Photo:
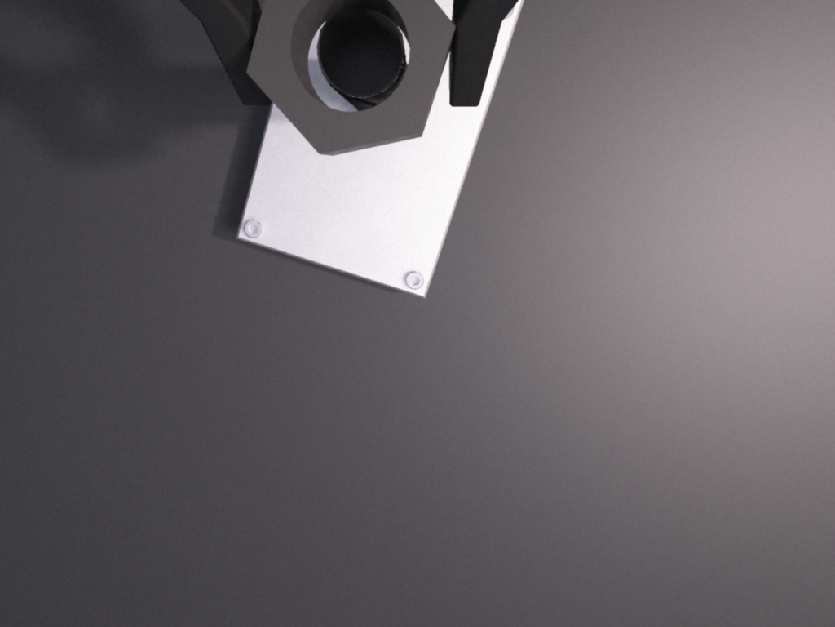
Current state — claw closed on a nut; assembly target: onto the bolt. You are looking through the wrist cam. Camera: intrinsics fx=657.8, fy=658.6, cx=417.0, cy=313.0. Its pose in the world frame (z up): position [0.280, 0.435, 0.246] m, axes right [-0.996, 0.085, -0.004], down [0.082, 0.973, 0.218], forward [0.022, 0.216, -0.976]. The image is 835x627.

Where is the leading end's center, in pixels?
(359, 64)

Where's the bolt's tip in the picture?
(360, 51)

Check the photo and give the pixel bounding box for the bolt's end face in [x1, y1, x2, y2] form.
[319, 6, 401, 94]

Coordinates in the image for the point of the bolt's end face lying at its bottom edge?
(361, 94)

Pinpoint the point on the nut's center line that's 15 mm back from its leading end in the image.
(351, 51)

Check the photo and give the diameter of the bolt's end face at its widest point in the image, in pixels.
88 px

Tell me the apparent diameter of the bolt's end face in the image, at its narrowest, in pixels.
82 px

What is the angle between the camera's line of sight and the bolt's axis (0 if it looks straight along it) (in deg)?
10°

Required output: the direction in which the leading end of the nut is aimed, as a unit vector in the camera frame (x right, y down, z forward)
[0.02, -0.22, 0.98]

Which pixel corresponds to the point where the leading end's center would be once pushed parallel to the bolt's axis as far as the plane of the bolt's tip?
(366, 75)

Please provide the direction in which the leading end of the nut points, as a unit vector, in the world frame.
[-0.01, 0.00, -1.00]

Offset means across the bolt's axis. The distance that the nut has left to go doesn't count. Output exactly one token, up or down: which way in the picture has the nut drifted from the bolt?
down

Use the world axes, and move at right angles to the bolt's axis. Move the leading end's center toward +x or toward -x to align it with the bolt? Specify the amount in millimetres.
+x, 0.8 mm

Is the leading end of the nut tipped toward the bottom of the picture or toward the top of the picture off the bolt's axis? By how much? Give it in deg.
0°

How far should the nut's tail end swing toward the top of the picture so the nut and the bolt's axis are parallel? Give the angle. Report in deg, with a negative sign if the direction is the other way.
0

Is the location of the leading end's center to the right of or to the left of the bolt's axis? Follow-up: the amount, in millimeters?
Right, 1.2 mm

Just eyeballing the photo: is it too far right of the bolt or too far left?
It's too far right.

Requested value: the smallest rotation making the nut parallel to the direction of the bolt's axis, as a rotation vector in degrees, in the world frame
[0, -1, 0]

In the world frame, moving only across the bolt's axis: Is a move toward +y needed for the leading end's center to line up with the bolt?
No
